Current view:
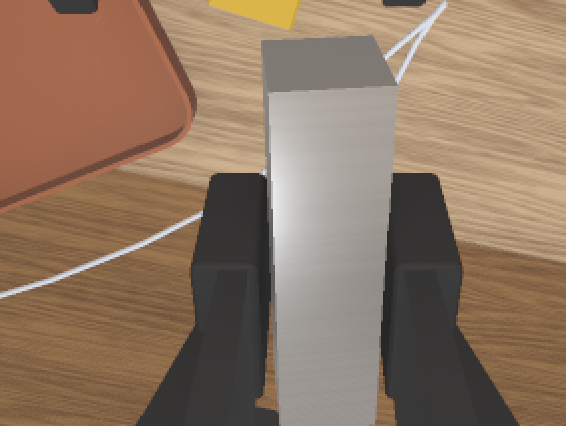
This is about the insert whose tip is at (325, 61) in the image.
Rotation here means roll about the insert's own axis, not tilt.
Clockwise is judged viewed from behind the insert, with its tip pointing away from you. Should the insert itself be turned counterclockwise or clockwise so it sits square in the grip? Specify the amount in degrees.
Counterclockwise, 7 deg

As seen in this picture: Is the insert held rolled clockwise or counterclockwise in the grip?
Counterclockwise

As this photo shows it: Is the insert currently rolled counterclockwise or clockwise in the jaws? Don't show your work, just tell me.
Counterclockwise
